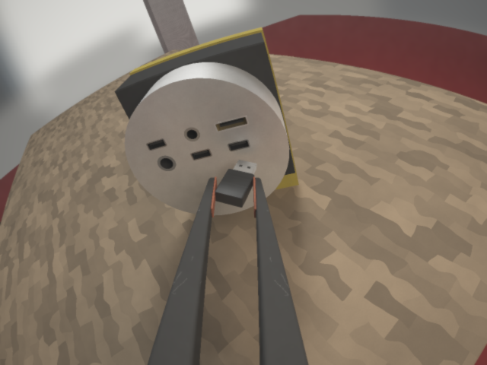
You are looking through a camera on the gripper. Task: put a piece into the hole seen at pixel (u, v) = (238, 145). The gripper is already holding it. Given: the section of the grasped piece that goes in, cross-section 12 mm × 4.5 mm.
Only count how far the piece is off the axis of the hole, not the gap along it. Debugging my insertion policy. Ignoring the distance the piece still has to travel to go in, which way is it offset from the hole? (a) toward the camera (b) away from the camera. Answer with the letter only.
b
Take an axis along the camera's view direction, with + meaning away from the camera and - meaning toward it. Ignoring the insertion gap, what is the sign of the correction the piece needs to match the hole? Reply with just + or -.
-
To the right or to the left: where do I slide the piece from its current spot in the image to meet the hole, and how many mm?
To the left, 5.7 mm
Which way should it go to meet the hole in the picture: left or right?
Left
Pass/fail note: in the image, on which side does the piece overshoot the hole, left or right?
Right
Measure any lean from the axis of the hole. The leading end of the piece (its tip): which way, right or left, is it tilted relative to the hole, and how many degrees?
Right, 19°
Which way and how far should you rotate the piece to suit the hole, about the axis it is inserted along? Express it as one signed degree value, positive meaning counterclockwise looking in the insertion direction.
+16°
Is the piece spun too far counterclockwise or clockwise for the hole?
Clockwise
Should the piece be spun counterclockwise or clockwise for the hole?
Counterclockwise
